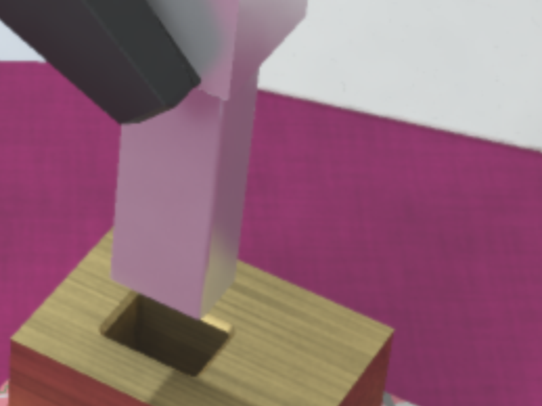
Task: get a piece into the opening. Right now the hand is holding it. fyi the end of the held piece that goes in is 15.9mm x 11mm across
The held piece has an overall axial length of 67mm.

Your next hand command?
It's lined up and straight, so slide it straight in.
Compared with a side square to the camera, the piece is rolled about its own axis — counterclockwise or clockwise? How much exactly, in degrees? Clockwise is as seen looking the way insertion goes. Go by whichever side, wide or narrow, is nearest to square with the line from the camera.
26 degrees clockwise
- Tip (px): (172, 277)
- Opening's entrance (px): (167, 330)
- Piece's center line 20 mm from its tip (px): (182, 176)
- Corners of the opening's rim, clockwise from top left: (140, 287), (232, 329), (195, 374), (102, 331)
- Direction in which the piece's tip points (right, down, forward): [-0.07, 0.81, 0.59]
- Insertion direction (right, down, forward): [-0.07, 0.81, 0.59]
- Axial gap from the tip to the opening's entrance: 0.0109 m
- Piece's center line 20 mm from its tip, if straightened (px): (182, 176)
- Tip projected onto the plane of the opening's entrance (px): (167, 330)
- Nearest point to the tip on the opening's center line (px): (172, 277)
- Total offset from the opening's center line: 0.0001 m
